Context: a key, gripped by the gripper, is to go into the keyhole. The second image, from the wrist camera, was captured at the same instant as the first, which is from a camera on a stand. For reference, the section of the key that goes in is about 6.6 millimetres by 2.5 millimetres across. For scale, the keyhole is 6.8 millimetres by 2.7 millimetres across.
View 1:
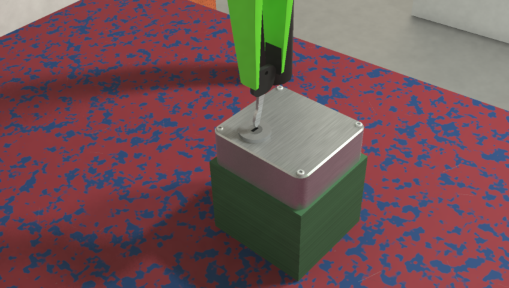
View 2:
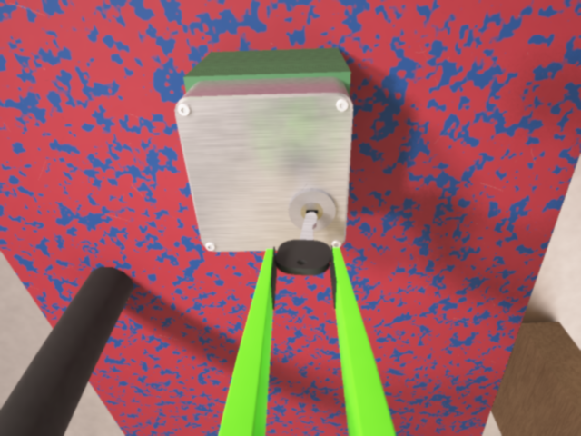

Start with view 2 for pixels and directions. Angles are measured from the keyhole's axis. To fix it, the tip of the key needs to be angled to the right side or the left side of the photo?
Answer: It needs to be angled to the left side.
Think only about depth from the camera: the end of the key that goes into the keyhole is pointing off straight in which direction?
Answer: Away from the camera
